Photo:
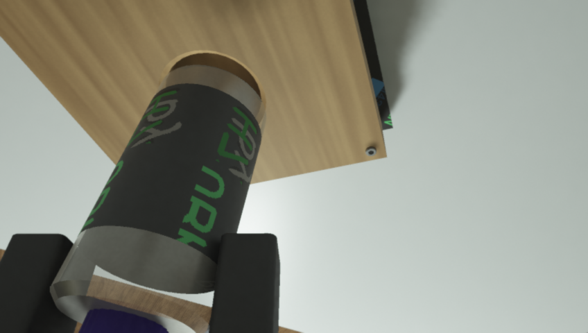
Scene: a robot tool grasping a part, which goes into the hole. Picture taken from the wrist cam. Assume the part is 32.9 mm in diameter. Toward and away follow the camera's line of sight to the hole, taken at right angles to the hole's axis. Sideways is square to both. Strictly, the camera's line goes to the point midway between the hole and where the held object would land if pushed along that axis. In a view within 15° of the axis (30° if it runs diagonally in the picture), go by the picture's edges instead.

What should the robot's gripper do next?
Tilt the part's rear end 3° right and 8° closer to the camera, pivoting on its leading end. Shift the part 1.2 mm left and 14.3 mm farther from the camera. Then guide it straight in.
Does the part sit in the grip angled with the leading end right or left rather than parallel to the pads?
Right
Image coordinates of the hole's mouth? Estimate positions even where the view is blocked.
[212, 99]
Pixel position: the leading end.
[214, 105]
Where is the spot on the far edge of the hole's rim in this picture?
[201, 133]
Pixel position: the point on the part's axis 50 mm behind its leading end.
[156, 254]
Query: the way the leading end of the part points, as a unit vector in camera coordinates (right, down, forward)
[0.15, -0.78, 0.61]
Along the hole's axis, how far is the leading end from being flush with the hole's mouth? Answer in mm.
21.1 mm
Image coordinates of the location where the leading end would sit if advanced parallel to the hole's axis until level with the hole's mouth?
[226, 68]
